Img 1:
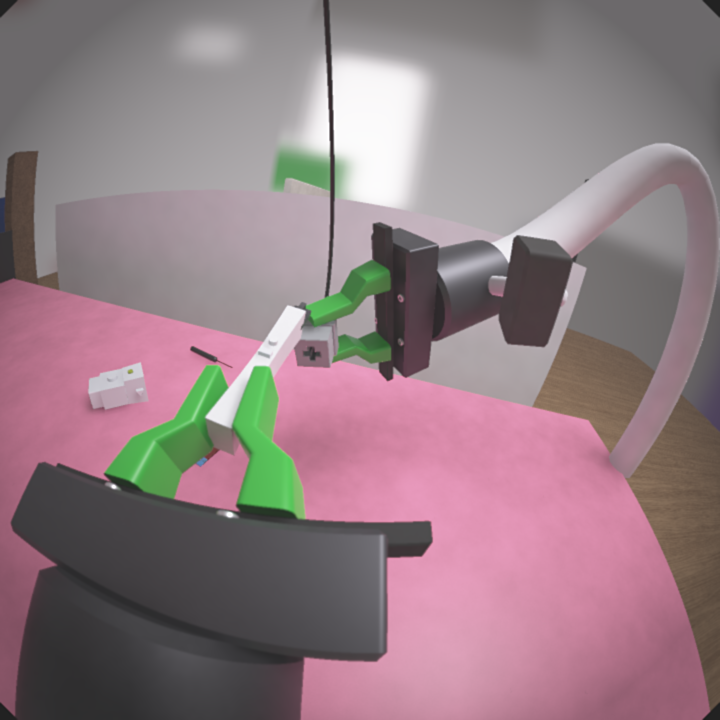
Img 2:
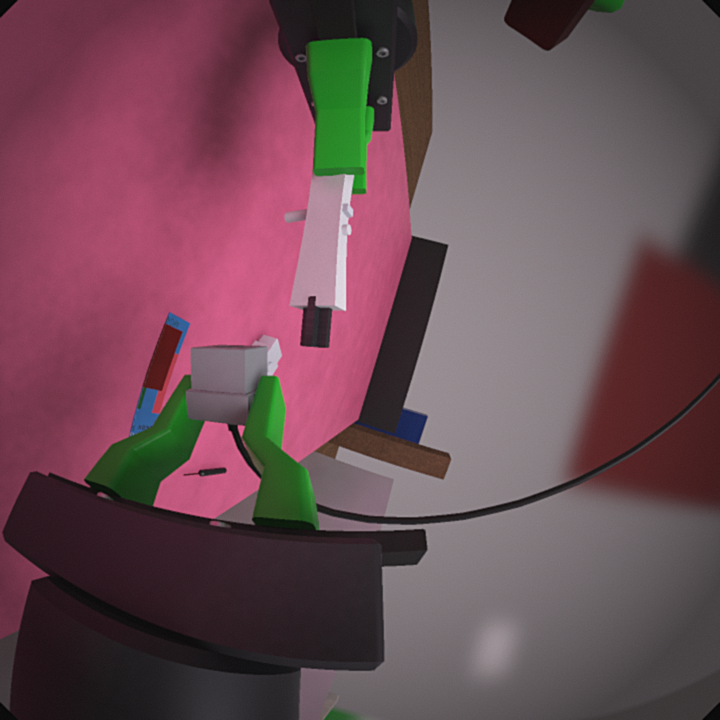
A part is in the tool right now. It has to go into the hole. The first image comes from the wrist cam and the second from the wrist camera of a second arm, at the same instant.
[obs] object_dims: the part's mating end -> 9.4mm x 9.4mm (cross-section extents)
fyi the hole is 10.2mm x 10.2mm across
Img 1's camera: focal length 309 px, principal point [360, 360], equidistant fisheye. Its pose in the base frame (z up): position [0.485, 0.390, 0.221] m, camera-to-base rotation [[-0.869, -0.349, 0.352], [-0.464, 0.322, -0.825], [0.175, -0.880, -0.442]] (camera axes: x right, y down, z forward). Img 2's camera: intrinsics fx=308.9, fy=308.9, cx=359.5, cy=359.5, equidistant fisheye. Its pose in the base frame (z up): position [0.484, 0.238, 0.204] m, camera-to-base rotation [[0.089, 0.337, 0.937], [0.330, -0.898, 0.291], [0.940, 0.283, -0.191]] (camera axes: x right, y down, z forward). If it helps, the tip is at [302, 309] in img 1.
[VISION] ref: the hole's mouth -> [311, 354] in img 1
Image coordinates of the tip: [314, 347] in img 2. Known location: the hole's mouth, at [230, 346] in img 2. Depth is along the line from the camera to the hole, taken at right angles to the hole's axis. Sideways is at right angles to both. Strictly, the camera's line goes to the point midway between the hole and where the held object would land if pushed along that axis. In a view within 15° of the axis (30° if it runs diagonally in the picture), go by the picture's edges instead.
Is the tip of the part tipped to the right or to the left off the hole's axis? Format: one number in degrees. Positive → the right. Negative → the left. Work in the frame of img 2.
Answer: -4

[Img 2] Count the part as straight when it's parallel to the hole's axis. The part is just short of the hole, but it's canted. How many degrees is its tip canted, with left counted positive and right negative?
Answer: +4°

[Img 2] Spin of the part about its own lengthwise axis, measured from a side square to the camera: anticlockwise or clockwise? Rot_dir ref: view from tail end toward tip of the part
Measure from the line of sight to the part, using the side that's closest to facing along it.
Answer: clockwise

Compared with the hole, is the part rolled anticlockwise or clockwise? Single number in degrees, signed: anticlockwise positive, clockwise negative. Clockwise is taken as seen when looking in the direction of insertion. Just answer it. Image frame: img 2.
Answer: -16

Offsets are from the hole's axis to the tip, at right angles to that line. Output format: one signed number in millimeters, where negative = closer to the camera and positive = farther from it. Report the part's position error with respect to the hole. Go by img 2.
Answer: -8.5

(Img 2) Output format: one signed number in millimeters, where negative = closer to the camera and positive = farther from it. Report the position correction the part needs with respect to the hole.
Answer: 8.5

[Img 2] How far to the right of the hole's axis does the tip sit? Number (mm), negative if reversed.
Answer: 28.5

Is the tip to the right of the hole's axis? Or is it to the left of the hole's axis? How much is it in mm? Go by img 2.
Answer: right, 28.5 mm

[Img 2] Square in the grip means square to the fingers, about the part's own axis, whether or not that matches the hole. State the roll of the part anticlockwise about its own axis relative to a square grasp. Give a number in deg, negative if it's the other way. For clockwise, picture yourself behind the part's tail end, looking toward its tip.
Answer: -16

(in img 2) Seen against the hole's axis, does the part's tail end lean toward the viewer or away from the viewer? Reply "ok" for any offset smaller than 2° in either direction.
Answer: away

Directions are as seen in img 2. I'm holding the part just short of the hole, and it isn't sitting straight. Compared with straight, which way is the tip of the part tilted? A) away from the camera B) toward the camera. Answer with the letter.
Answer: B

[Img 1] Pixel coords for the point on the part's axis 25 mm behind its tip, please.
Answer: [285, 335]

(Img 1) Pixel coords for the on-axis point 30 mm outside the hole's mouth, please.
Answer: [299, 391]

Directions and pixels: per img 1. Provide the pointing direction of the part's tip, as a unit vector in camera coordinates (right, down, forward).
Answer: [0.18, -0.60, 0.78]

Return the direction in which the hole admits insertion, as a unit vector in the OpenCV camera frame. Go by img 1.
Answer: [0.08, -0.63, 0.77]

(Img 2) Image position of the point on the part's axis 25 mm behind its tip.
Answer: [321, 272]

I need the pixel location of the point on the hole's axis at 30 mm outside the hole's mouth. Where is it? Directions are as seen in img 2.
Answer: [234, 260]

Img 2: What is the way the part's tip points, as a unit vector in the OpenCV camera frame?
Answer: [-0.08, 1.00, 0.00]

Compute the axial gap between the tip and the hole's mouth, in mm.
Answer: 0.6 mm

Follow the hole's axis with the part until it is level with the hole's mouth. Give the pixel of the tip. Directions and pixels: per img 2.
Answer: [314, 348]

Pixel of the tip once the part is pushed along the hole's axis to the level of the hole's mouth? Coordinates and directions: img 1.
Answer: [303, 309]

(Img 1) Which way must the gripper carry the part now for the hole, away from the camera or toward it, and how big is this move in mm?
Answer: Away from the camera, 26.6 mm.

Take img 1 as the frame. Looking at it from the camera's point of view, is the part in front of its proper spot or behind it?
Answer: front
